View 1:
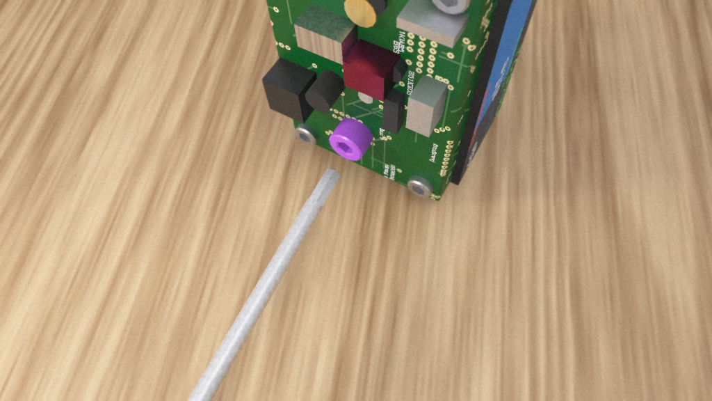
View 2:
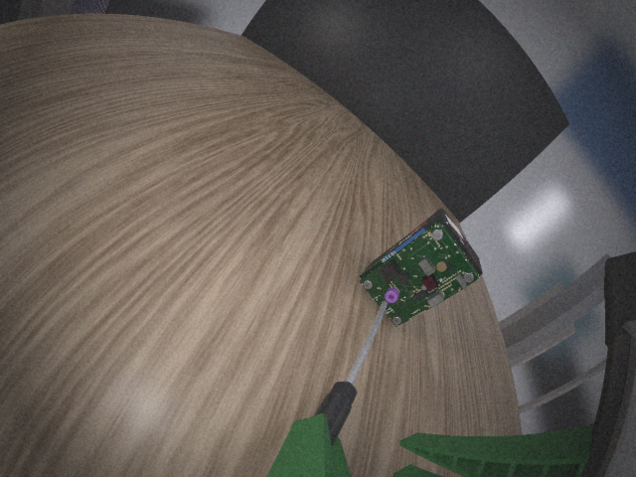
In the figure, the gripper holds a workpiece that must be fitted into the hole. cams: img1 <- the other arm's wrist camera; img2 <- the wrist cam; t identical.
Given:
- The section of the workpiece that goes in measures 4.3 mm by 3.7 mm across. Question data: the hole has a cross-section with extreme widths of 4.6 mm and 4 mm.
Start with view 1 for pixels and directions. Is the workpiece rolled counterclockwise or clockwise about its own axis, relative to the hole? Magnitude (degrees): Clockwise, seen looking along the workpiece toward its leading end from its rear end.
Unclear from this view: somewhere between 24° clockwise and 4° counterclockwise. A closer look or another angle would help.
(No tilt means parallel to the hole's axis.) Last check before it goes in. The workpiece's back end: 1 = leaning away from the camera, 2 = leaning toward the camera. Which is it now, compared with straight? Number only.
2
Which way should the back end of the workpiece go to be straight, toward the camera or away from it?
Away from the camera, by 3°.
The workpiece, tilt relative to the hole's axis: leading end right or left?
left
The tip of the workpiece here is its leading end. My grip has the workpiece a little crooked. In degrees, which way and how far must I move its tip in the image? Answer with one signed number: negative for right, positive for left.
-3°
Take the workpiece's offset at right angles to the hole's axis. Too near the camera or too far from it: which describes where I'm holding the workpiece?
Too far from it.
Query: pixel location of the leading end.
[333, 172]
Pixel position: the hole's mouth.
[344, 148]
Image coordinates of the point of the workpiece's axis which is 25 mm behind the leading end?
[284, 255]
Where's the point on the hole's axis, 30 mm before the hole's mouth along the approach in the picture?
[278, 245]
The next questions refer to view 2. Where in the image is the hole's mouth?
[391, 297]
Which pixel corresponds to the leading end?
[384, 303]
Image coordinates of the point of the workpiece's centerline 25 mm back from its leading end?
[375, 325]
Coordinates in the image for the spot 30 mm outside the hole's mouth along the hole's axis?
[378, 321]
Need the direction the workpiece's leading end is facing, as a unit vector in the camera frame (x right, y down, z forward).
[0.44, -0.31, 0.84]
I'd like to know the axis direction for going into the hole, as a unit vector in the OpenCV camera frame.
[0.50, -0.27, 0.82]
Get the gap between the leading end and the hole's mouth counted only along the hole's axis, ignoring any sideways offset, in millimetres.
5.6
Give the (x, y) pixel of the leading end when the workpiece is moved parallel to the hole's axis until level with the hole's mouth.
[386, 299]
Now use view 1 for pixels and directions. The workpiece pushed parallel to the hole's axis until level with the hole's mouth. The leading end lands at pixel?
[344, 156]
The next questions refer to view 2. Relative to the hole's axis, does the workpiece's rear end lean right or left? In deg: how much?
4° right
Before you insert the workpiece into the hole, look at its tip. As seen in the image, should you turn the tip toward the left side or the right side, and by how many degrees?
The right side, 4 degrees
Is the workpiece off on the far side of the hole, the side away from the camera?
Yes
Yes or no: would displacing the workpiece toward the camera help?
Yes
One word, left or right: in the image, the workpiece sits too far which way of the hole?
left
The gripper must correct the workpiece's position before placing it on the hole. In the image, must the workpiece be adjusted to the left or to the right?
To the right
